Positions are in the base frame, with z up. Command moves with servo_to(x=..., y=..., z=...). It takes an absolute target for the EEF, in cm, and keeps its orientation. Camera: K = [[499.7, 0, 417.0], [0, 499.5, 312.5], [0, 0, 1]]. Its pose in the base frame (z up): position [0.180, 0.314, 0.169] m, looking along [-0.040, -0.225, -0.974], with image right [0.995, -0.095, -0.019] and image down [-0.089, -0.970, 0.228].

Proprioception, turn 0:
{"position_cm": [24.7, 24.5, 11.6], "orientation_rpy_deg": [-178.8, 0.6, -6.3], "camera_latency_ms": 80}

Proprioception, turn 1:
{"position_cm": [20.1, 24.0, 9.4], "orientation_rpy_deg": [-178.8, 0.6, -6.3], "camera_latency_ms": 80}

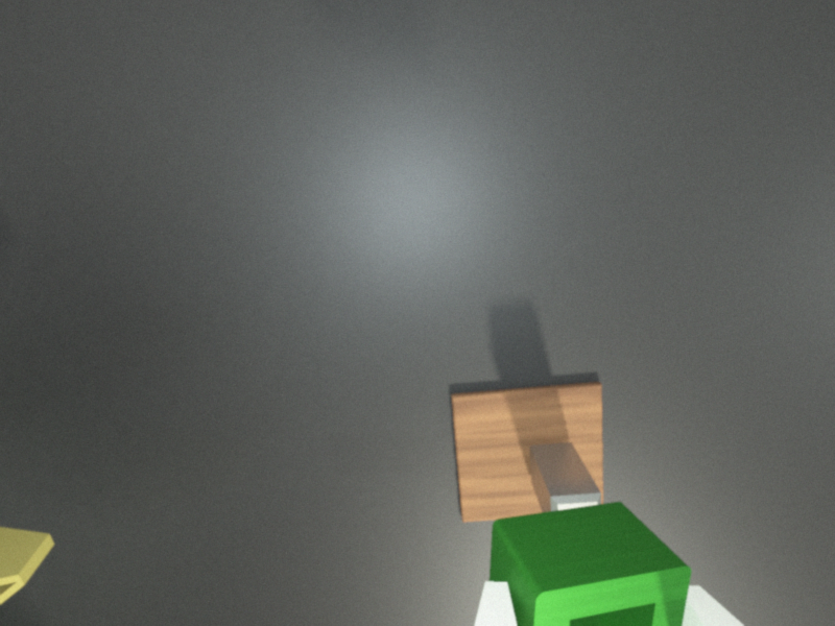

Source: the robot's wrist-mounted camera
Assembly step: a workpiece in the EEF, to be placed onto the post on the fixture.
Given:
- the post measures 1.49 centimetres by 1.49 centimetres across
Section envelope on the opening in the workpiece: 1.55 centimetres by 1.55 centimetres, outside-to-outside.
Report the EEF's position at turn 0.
[24.7, 24.5, 11.6]
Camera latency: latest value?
80 ms
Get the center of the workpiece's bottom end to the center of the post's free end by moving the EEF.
servo_to(x=21.9, y=21.7, z=4.8)
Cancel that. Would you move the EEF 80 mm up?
servo_to(x=20.1, y=24.0, z=17.4)
